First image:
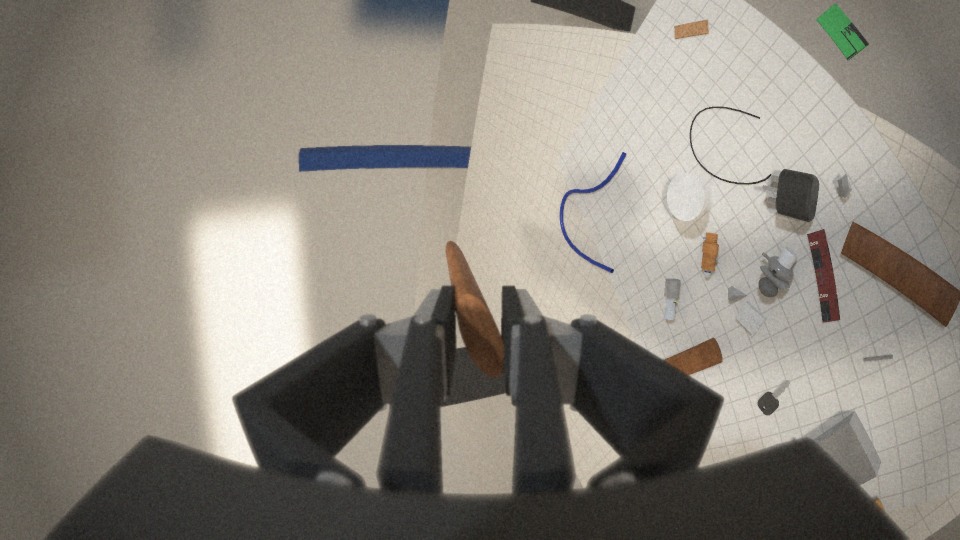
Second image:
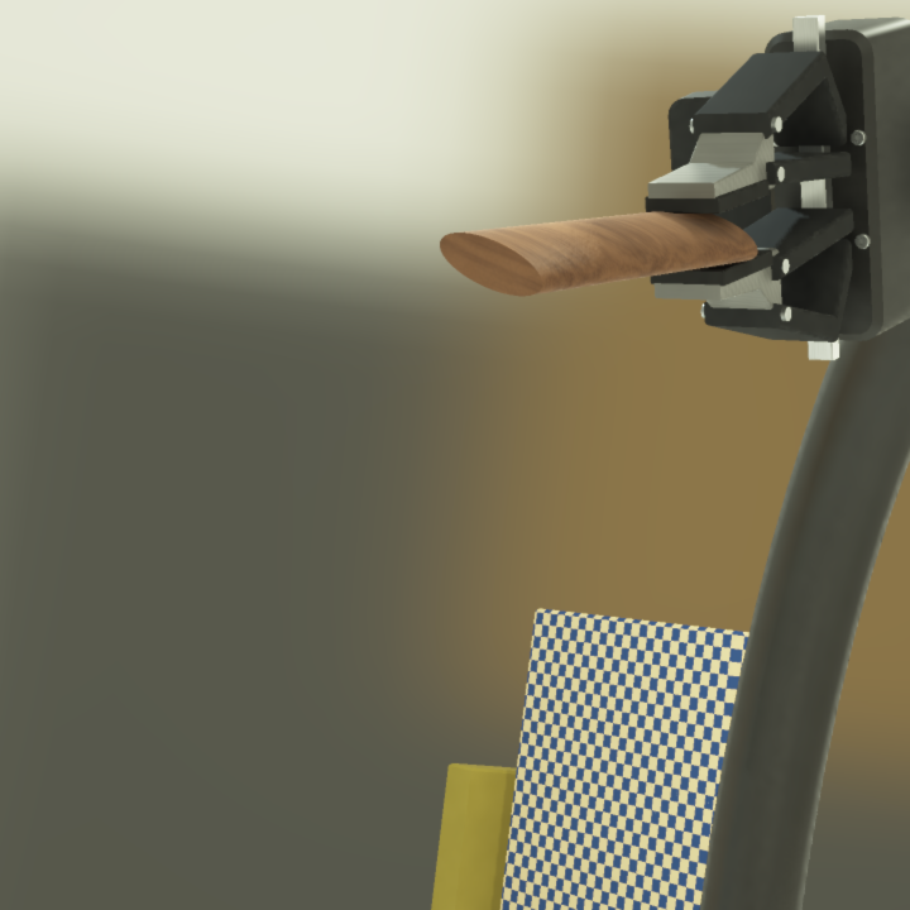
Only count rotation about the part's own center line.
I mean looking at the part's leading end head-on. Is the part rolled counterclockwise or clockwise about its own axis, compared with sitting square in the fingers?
clockwise
